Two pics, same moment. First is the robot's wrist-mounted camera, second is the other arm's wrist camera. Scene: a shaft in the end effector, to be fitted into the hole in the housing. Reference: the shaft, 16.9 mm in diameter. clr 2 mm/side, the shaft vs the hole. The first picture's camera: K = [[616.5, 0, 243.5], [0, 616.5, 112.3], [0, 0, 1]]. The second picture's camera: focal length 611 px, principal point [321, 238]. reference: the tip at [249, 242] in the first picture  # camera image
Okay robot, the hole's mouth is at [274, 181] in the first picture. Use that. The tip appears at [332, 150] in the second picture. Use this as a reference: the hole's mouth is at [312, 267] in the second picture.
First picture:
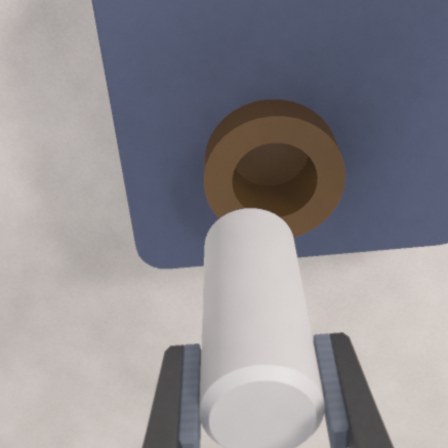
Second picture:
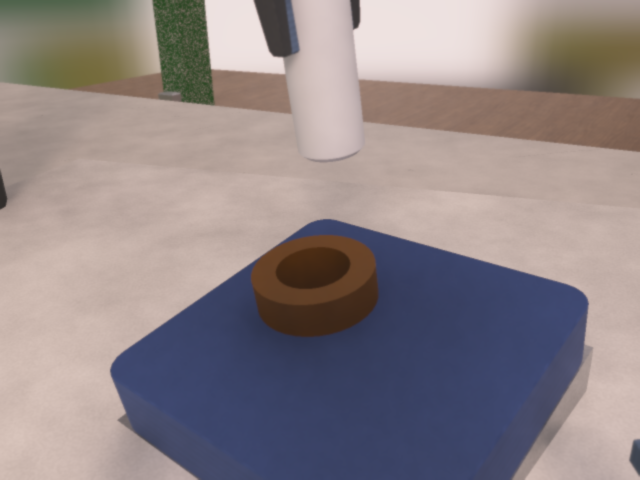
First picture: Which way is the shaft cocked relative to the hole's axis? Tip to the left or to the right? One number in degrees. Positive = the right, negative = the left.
0
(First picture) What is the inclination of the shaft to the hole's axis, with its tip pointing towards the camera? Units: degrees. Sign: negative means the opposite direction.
0
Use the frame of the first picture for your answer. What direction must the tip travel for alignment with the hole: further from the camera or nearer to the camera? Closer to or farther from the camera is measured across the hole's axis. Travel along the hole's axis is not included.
further
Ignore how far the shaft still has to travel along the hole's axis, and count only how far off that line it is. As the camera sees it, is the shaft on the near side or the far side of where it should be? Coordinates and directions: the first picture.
the near side
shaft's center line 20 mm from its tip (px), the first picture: [254, 316]
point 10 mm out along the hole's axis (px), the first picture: [278, 203]
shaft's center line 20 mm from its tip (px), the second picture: [321, 71]
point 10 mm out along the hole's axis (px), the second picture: [307, 235]
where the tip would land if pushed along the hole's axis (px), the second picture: [346, 259]
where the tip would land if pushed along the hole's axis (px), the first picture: [242, 161]
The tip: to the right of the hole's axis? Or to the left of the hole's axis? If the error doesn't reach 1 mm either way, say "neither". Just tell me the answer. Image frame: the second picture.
right
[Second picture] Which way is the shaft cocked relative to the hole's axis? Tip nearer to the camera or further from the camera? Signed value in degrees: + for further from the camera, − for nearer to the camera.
0
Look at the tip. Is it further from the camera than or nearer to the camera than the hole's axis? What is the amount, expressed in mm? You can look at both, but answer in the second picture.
1.2 mm further
